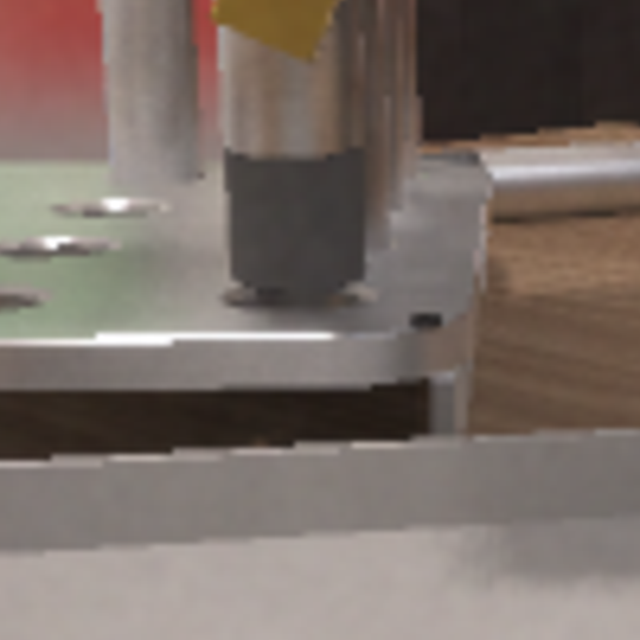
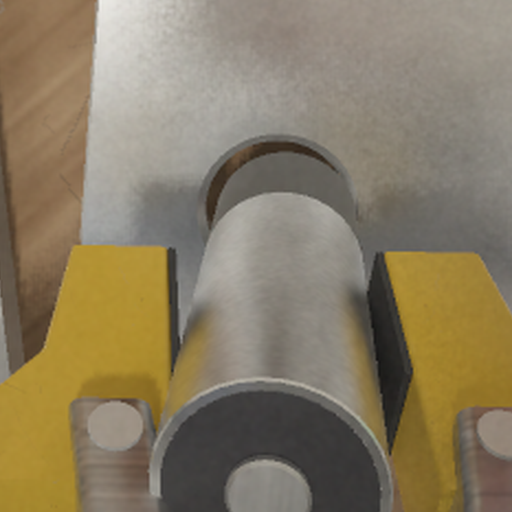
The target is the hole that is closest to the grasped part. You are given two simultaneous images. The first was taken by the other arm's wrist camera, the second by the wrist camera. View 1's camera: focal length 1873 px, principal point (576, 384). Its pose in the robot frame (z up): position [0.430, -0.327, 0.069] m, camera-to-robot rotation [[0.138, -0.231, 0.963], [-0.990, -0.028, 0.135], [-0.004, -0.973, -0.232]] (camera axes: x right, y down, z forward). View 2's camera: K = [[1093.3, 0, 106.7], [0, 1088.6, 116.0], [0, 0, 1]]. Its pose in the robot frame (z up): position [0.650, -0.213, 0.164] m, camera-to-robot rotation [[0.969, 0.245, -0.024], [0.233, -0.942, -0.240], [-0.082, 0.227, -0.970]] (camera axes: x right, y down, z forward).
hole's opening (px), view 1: (299, 296)
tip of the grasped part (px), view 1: (298, 275)
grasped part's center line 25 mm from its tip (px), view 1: (291, 91)
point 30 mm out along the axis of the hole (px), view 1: (290, 71)
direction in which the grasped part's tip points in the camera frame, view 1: [-0.01, 0.95, 0.32]
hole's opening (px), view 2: (277, 211)
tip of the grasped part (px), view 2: (285, 218)
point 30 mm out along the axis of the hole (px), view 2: (296, 298)
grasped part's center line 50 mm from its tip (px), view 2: (274, 396)
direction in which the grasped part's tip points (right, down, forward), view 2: [0.18, -0.23, 0.96]
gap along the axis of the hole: 2.6 mm
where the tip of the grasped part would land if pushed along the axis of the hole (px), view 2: (284, 211)
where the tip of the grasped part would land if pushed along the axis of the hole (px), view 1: (299, 294)

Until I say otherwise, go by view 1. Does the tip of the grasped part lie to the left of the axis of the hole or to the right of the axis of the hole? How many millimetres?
right, 0.1 mm

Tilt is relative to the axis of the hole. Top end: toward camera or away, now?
toward

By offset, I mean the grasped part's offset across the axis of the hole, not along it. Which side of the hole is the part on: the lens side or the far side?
the far side

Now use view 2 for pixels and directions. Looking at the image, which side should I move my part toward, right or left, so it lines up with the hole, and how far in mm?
Left, 0.9 mm
